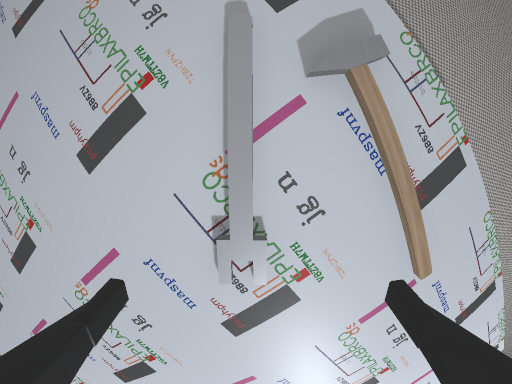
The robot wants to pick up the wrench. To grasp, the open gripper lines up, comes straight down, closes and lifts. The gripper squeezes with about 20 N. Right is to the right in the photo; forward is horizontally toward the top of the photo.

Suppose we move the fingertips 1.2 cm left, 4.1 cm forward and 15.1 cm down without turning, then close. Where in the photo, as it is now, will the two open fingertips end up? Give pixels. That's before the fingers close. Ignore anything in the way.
(186, 157) and (302, 157)

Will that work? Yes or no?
Yes

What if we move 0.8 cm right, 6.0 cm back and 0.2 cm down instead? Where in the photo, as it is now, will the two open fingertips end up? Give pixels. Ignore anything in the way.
(172, 378) and (369, 374)

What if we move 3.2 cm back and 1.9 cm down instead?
(155, 320) and (357, 321)

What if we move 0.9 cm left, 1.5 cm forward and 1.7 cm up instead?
(78, 275) and (393, 284)

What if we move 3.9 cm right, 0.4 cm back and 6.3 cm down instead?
(233, 242) and (394, 238)

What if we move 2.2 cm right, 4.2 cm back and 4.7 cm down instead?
(206, 307) and (371, 302)

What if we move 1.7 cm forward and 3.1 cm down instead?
(149, 227) and (364, 228)

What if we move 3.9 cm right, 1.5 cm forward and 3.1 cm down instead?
(225, 233) and (425, 228)
